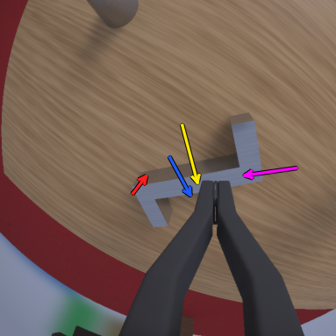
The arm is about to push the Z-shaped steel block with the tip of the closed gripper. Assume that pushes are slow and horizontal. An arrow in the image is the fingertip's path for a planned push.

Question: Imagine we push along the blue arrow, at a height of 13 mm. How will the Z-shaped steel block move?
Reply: It slides, and turns counterclockwise by about 30° (seen from above).

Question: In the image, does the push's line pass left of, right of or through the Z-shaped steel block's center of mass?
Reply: Left of it

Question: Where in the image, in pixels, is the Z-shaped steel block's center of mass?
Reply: [195, 176]

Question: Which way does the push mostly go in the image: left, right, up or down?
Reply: down

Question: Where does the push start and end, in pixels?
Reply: From [169, 157] to [190, 195]
